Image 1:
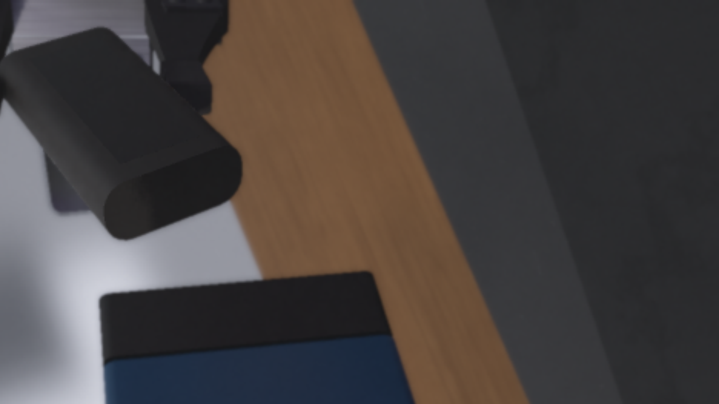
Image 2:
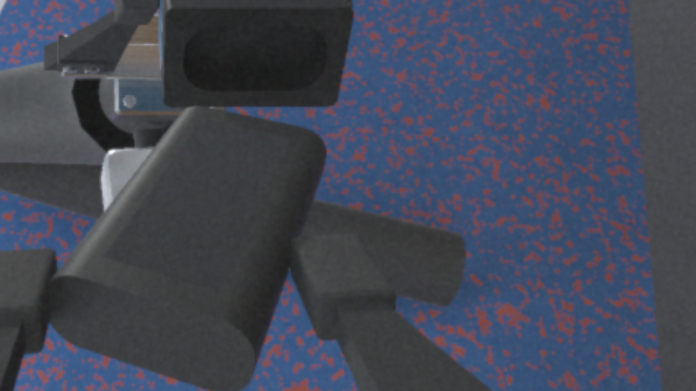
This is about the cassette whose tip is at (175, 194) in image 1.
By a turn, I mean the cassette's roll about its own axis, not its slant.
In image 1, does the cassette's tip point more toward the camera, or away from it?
Toward
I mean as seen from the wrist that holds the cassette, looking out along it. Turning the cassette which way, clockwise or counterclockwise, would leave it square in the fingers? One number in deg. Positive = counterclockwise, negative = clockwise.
5
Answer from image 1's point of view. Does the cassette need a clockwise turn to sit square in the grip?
Yes
